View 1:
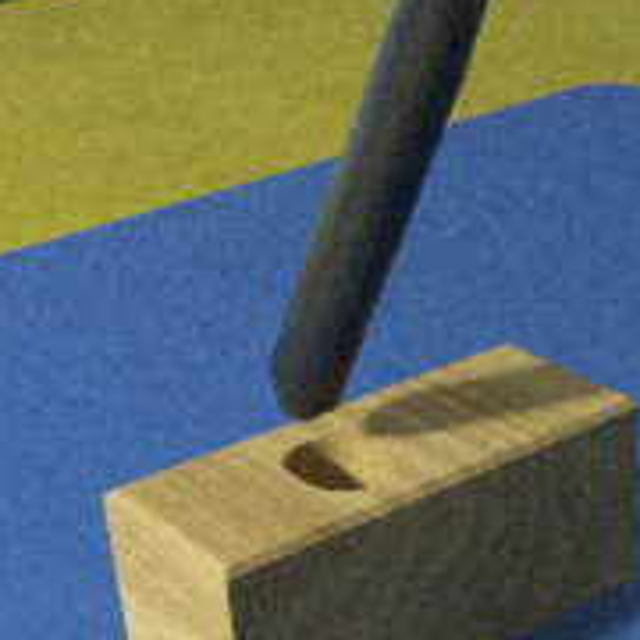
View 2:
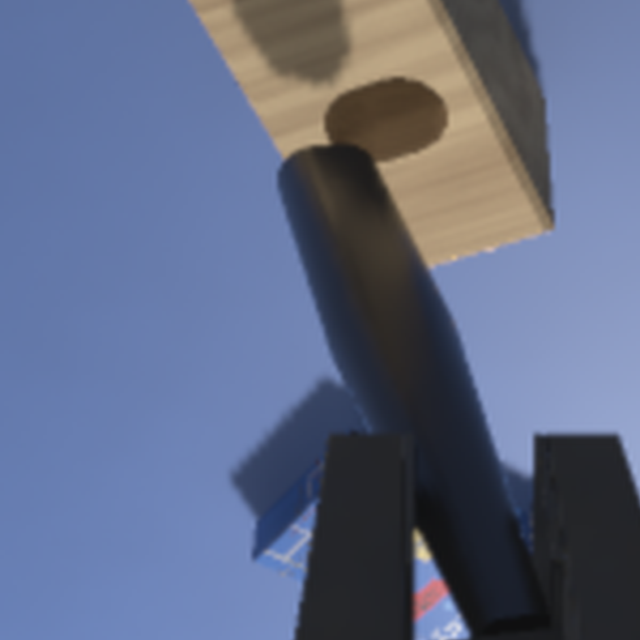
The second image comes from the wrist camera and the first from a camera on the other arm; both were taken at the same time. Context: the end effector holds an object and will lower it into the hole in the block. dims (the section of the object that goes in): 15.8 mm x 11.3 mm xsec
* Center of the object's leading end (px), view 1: (296, 403)
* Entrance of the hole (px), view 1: (337, 463)
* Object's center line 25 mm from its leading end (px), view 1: (343, 274)
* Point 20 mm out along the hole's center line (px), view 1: (328, 350)
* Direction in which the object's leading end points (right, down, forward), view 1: [-0.38, 0.72, 0.58]
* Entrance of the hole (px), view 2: (385, 121)
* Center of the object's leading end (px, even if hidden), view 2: (324, 170)
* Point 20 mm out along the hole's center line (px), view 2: (381, 205)
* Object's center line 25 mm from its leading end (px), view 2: (349, 230)
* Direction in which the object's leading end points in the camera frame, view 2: [-0.18, -0.25, 0.95]
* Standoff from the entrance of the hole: 7 mm
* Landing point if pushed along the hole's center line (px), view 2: (327, 140)
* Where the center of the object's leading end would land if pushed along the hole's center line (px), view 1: (300, 443)
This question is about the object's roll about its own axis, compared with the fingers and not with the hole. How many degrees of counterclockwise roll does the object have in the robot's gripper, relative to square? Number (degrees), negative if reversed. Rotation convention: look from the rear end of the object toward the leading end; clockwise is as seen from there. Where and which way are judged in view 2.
0.4
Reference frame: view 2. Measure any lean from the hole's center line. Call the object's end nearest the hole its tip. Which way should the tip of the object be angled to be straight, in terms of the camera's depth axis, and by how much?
Toward the camera, 20.9°
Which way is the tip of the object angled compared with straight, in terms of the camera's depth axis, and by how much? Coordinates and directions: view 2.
Away from the camera, 20.9°
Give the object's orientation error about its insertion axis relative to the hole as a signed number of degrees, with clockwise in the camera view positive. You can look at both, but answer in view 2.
24.4°
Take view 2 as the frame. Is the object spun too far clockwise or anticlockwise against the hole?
clockwise
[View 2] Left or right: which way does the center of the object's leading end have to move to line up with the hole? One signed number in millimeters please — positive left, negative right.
-9
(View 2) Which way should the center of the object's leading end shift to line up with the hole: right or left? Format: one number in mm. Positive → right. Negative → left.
9
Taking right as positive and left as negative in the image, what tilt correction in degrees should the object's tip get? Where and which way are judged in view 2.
10.2°
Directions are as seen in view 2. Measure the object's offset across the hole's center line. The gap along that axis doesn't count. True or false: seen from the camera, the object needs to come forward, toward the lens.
True
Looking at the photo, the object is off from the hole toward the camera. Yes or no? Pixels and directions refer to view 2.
No
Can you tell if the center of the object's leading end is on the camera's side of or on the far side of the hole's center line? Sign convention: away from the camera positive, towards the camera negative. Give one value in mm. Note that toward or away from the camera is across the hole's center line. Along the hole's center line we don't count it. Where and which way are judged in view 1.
8
